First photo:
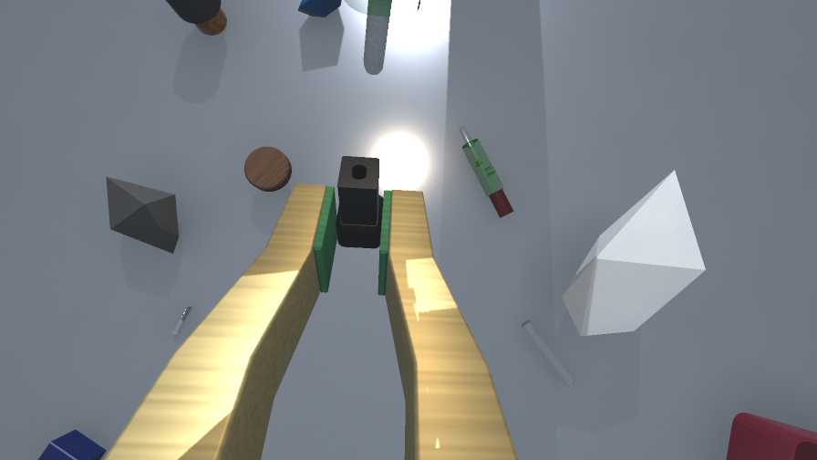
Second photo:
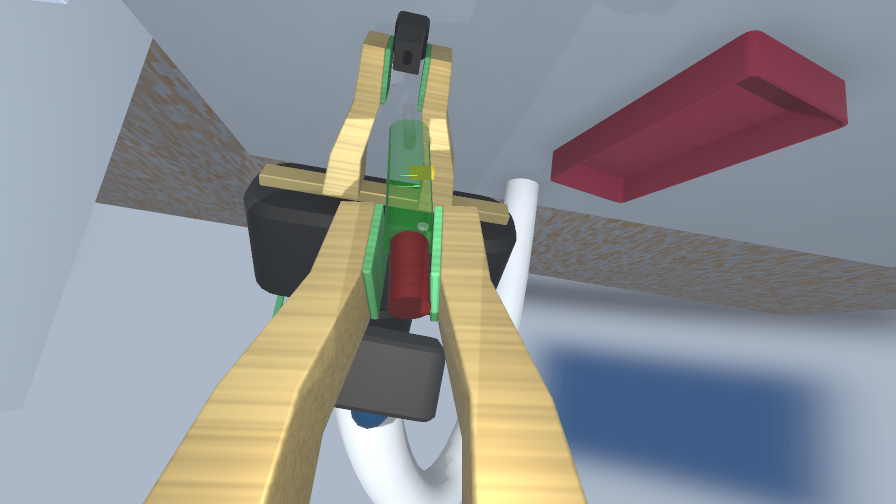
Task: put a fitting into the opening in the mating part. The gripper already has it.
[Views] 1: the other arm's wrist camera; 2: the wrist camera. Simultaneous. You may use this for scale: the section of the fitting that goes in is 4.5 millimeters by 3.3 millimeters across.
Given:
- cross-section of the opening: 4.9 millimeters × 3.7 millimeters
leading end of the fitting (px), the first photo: (372, 68)
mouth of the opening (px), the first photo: (359, 172)
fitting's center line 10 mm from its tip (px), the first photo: (378, 13)
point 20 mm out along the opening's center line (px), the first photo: (356, 100)
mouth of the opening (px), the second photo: (407, 57)
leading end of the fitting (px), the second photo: (409, 107)
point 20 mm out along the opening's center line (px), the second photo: (401, 85)
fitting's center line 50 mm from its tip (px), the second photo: (409, 240)
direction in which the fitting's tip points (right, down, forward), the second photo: [-0.05, -0.82, 0.56]
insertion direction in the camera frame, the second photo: [0.02, -0.74, 0.67]
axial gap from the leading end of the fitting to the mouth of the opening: 28 mm
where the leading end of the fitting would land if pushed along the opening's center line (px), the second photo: (416, 66)
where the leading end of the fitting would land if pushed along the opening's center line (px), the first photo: (372, 179)
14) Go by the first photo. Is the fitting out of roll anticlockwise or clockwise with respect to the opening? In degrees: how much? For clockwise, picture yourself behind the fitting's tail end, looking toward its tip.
anticlockwise, 9°
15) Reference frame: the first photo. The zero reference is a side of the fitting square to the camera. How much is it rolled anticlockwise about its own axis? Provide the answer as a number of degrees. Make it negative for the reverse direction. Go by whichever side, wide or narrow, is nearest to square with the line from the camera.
9
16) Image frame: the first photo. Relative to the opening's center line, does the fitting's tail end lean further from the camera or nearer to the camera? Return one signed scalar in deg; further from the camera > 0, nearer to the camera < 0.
-7
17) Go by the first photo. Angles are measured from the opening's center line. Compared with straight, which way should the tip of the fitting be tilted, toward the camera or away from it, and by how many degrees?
Toward the camera, 7°
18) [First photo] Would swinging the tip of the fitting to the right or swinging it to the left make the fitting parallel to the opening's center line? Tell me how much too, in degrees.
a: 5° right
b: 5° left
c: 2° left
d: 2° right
a
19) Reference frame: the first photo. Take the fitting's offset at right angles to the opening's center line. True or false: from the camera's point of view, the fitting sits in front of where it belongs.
True
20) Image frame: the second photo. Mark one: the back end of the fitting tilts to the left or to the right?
right
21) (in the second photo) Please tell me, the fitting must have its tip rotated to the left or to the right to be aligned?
To the right.
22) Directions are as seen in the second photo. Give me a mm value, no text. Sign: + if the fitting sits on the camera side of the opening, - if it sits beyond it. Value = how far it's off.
-2
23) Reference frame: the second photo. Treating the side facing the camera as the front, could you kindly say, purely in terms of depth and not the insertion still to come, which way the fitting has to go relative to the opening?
Toward the front
